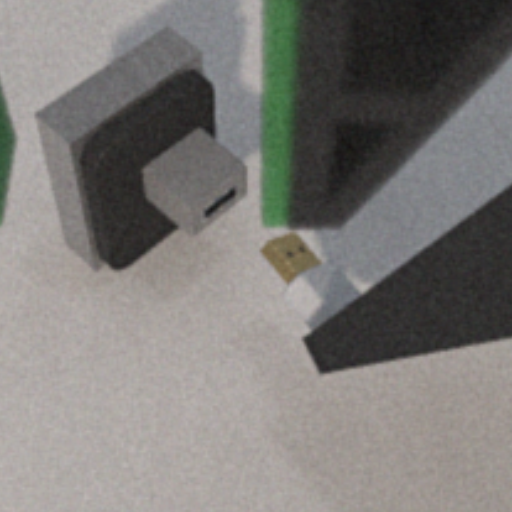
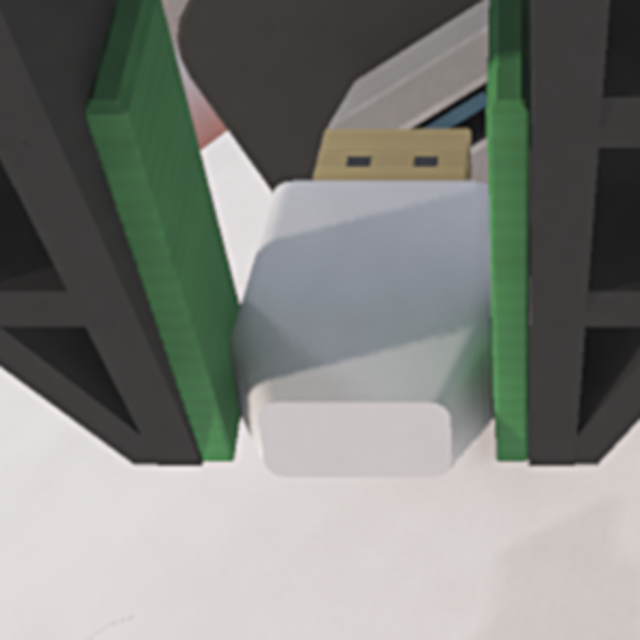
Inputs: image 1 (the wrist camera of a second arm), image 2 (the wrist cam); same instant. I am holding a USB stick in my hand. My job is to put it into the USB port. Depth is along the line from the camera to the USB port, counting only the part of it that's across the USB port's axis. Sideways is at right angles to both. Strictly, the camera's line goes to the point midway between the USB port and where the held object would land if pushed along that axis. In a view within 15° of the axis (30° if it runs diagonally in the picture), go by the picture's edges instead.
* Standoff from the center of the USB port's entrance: 21.5 mm
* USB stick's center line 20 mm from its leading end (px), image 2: x=379, y=286
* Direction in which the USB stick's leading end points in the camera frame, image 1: [-0.62, -0.72, 0.33]
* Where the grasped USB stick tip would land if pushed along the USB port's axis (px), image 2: x=422, y=91
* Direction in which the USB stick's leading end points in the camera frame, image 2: [0.00, -0.59, 0.80]
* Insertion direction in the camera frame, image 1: [-0.70, -0.55, 0.45]
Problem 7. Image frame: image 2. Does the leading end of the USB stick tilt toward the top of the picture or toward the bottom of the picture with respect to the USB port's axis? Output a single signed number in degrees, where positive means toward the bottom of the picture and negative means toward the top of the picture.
-12.6
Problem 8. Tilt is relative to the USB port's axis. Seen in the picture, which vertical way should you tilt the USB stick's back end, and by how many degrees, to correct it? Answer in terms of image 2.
Up, 12.6°
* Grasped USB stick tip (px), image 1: x=277, y=240
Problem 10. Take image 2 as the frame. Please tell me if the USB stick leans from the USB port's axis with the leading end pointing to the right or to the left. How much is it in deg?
Left, 1.3°
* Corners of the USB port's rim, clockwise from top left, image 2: x=385, y=143, x=489, y=79, x=515, y=120, x=412, y=183
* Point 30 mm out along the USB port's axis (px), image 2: x=423, y=231
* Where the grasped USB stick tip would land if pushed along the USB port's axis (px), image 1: x=219, y=192
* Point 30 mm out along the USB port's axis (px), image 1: x=301, y=270
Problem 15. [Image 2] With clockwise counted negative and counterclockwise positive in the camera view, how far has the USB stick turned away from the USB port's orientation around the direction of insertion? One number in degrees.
-32.0°
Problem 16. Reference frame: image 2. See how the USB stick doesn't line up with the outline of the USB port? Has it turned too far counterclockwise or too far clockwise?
clockwise
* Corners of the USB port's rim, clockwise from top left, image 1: x=203, y=210, x=236, y=184, x=236, y=194, x=203, y=220
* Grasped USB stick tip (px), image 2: x=399, y=152
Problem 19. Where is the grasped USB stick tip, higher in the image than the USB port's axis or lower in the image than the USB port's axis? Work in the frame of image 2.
Higher
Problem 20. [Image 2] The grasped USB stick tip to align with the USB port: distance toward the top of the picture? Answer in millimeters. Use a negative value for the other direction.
-4.0
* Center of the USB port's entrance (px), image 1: x=220, y=202
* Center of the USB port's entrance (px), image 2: x=450, y=132
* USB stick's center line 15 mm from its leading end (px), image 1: x=314, y=285
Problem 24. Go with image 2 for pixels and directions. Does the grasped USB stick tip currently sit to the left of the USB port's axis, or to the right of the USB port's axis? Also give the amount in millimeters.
Left, 2.7 mm
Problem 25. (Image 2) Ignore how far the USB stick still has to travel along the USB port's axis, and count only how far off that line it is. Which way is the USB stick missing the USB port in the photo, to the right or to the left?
It's missing it to the left.
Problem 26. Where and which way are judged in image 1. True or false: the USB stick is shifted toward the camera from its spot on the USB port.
True
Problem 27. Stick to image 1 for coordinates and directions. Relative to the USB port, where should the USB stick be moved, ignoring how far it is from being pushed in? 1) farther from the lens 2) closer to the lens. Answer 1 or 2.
1
